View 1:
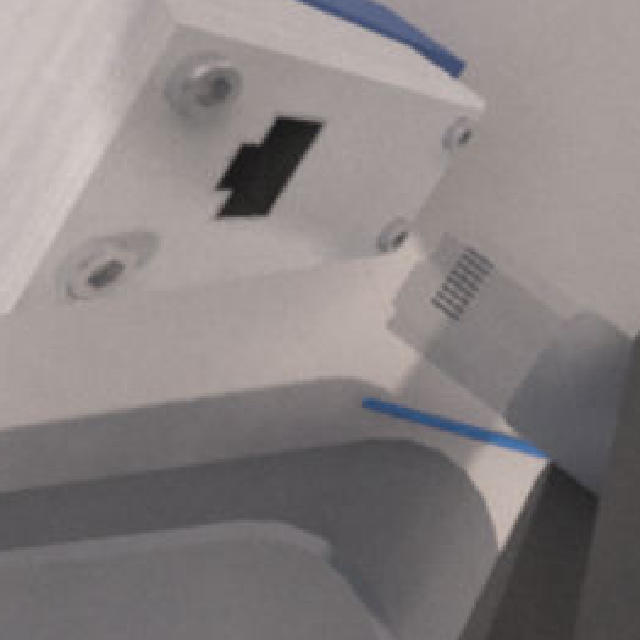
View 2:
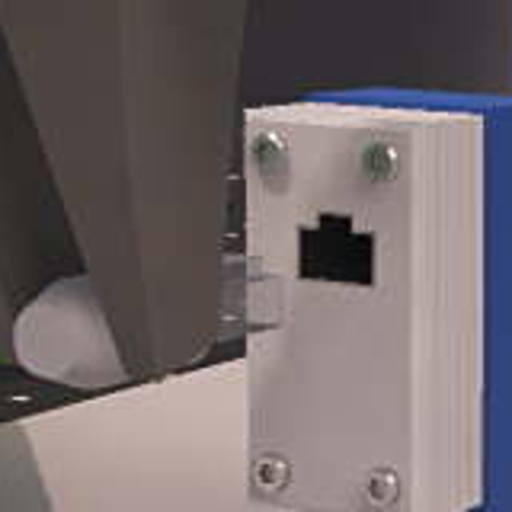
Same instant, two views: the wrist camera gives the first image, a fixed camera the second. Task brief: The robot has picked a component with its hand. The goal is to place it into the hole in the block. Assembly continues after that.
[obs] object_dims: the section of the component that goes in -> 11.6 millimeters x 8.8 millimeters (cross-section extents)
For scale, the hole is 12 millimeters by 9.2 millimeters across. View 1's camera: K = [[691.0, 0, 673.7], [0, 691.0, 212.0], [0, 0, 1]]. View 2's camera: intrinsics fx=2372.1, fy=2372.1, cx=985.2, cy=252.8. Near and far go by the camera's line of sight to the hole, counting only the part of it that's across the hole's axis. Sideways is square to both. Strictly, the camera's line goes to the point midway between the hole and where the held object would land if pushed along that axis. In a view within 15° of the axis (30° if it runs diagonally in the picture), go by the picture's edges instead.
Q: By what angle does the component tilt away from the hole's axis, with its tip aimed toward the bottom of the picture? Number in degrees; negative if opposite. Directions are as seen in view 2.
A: 0
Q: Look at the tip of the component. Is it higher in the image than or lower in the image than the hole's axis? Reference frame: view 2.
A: lower
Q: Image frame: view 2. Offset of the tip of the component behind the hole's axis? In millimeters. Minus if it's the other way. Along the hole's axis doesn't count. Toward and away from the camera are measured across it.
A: +0.8
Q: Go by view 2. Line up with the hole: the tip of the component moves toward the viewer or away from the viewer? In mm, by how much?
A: 0.8 mm toward
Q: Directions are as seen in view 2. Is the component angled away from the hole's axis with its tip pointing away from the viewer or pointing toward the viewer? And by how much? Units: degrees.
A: 0°
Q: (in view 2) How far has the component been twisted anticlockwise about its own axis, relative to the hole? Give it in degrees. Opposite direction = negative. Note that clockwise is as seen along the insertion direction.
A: 0
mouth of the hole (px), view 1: (271, 168)
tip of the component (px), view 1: (431, 274)
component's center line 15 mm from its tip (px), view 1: (546, 362)
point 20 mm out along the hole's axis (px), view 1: (424, 283)
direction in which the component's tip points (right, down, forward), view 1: [-0.81, -0.58, 0.10]
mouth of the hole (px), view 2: (335, 256)
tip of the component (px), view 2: (248, 296)
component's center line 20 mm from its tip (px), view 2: (145, 319)
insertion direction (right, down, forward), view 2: [0.34, -0.12, 0.93]
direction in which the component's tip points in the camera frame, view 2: [0.34, -0.12, 0.93]
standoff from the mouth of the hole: 19.0 mm
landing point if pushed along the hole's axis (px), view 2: (335, 277)
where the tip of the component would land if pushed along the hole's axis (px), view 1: (291, 169)
